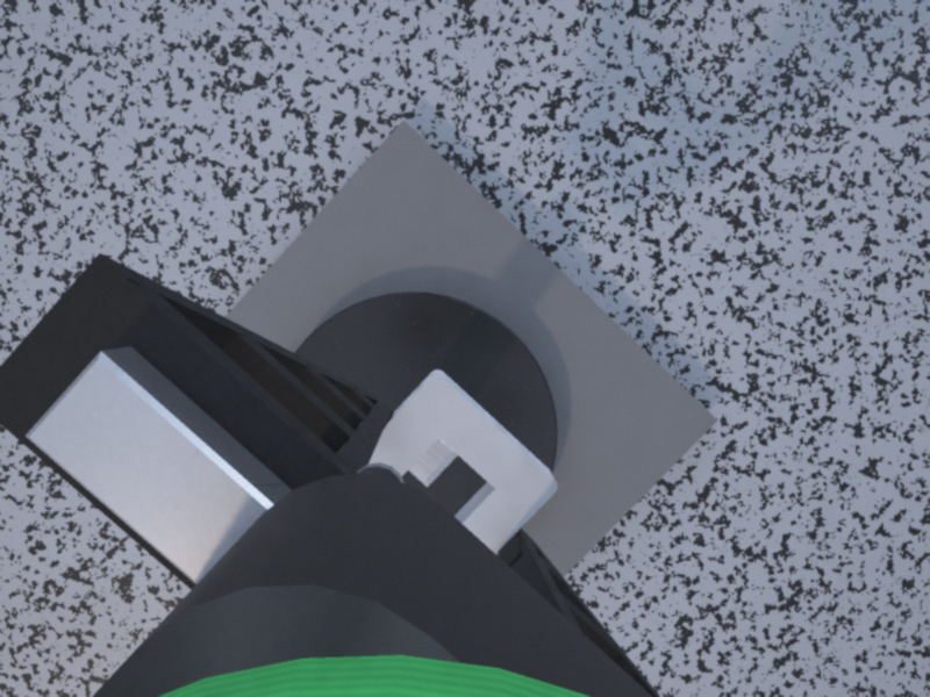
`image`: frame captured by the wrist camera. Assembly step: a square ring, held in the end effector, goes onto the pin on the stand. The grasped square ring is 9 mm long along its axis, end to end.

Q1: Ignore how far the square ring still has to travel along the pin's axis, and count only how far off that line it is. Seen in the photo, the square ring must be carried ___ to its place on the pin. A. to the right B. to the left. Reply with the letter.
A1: B
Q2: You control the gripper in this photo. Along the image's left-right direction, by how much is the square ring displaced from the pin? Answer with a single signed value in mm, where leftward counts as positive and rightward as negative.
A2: -4.9 mm
